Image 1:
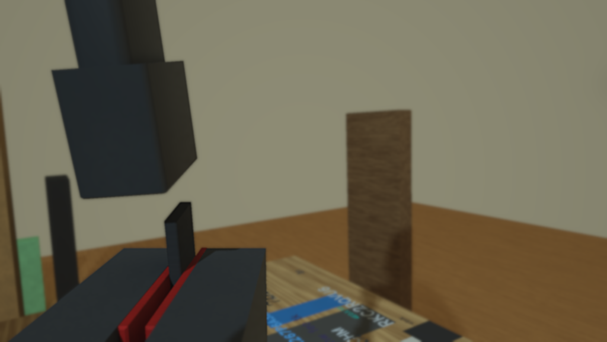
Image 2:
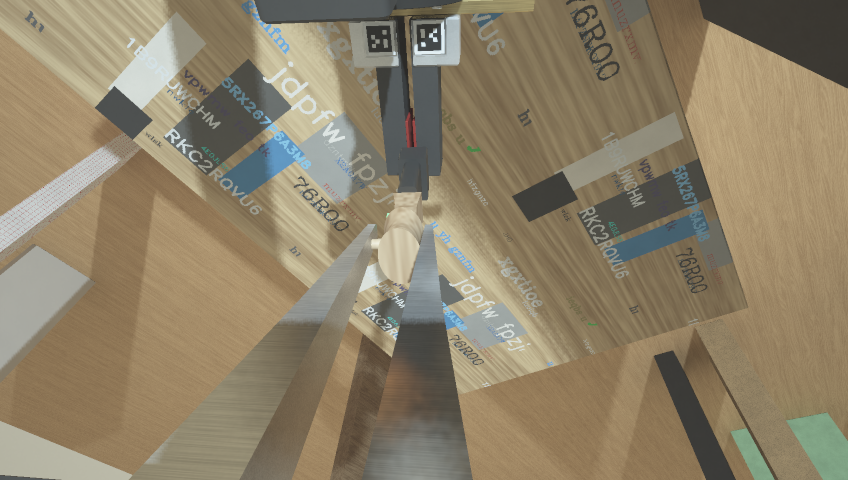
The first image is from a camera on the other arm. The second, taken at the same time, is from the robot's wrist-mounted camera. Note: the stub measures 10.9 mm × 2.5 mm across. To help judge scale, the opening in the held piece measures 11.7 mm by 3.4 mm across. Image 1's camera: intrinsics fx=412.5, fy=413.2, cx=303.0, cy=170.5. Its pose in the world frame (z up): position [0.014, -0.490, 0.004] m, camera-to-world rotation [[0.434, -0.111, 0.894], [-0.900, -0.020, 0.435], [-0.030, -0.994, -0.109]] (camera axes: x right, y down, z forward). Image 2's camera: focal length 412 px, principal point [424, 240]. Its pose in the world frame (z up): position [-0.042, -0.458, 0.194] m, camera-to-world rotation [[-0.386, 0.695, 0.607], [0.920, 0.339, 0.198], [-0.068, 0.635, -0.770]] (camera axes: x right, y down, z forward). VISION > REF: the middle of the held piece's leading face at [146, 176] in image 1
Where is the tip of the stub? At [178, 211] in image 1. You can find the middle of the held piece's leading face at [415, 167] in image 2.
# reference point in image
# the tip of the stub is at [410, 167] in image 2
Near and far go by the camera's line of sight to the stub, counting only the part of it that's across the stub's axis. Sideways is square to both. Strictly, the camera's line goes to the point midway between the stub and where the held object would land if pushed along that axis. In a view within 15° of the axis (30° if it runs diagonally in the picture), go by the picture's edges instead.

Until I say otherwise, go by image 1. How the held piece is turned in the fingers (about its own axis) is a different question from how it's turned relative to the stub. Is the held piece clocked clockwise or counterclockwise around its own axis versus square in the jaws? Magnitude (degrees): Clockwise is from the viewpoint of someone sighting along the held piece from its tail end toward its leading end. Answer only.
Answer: Counterclockwise, 1 degree
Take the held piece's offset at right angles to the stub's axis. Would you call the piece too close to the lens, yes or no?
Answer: Yes
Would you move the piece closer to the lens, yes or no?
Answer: No
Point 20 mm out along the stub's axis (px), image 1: [169, 109]
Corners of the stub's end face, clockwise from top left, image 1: [180, 201], [192, 201], [176, 222], [163, 222]
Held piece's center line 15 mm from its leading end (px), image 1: [132, 94]
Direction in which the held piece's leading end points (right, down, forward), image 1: [0.07, 0.96, 0.28]
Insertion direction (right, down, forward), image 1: [0.00, 0.96, 0.28]
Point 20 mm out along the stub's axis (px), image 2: [405, 180]
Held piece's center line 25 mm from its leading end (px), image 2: [412, 184]
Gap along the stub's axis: 8 mm
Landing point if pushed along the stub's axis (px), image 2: [417, 162]
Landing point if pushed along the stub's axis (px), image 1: [151, 217]
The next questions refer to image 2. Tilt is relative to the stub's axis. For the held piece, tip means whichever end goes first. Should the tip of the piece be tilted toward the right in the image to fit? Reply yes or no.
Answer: yes
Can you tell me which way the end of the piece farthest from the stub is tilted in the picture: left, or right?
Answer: Right
